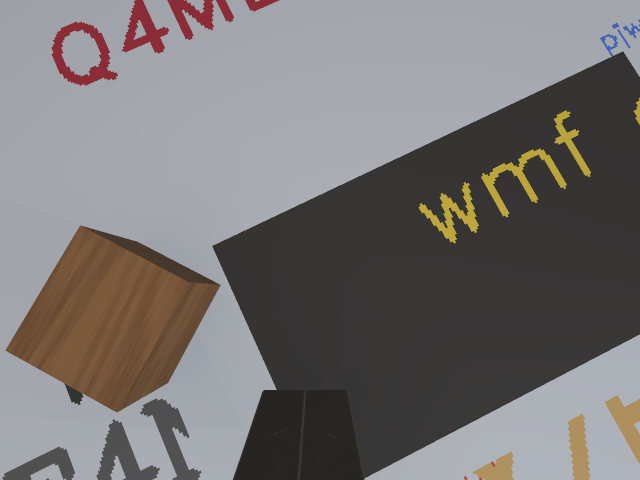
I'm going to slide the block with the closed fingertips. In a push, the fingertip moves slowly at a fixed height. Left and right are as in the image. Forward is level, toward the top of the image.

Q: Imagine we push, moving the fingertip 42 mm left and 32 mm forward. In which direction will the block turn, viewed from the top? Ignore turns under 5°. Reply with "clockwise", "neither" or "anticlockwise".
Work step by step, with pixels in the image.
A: The push goes from [305, 434] to [135, 296].
In the image, it goes mostly left.
The center of mass is at [128, 312]. Projected to the push's height, it's at [123, 313].
The push's line passes above the center of mass.
Pushing left, above the center of mass, turns it counterclockwise.
Answer: anticlockwise
